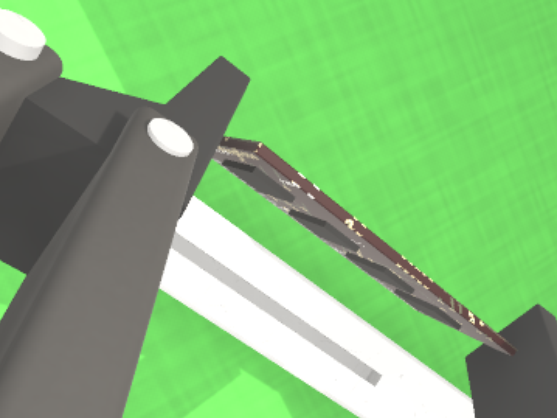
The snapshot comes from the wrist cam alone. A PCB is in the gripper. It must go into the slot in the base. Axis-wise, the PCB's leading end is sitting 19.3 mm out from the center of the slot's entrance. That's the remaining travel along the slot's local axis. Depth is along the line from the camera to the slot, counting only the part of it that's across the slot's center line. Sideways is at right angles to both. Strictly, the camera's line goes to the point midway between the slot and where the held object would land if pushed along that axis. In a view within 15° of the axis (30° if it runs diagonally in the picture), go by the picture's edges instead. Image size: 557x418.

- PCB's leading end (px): [319, 233]
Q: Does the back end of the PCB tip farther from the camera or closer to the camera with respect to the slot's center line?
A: Farther
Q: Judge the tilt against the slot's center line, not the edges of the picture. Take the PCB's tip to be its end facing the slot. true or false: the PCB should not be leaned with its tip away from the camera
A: false
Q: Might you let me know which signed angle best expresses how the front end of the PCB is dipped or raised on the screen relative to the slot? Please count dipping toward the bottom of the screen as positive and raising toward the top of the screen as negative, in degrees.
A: -4°
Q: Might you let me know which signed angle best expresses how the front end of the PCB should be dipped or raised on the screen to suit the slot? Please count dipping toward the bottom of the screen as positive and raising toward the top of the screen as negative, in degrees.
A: +4°
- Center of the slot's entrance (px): [275, 310]
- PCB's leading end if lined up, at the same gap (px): [301, 326]
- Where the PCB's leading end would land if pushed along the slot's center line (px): [291, 229]
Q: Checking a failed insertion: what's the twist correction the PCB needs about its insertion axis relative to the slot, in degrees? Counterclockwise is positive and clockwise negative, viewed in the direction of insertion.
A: -3°
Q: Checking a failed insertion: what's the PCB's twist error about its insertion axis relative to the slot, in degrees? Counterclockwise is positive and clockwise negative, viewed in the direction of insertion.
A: 3°
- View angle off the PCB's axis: 30°
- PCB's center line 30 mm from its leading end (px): [410, 270]
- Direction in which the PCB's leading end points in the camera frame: [-0.53, -0.21, 0.82]
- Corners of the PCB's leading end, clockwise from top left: [194, 134], [416, 301], [412, 307], [189, 142]
